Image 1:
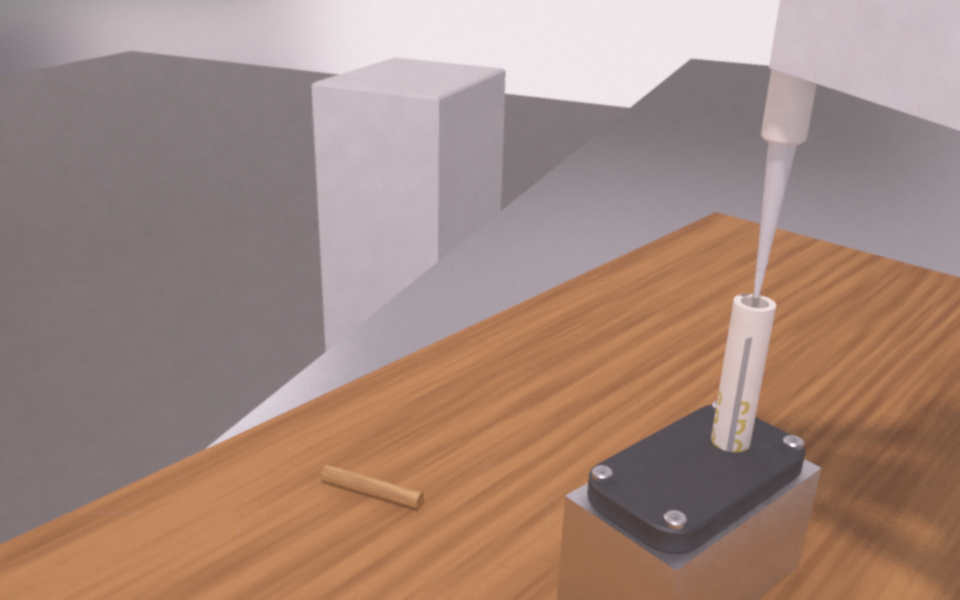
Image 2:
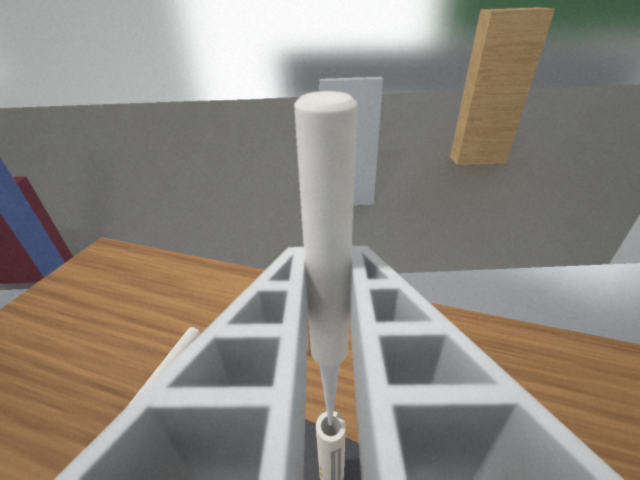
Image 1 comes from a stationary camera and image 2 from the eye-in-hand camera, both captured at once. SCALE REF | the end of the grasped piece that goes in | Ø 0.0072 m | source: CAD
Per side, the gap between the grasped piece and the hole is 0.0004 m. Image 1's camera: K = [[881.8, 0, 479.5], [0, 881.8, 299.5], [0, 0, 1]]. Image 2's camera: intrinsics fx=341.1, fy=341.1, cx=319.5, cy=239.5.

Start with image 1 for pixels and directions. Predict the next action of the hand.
It's lined up and straight, so slide it straight in.
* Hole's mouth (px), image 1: (754, 302)
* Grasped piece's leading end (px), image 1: (756, 296)
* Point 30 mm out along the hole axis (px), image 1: (772, 202)
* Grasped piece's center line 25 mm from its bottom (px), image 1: (770, 213)
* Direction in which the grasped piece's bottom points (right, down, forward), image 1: [-0.02, 0.91, 0.42]
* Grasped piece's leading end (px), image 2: (330, 423)
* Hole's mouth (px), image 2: (330, 425)
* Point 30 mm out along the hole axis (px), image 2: (329, 383)
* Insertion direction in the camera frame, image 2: [0.03, 0.81, 0.59]
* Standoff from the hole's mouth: 0.0020 m
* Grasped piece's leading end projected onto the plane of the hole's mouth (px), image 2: (330, 426)
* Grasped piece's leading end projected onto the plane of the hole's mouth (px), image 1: (755, 302)
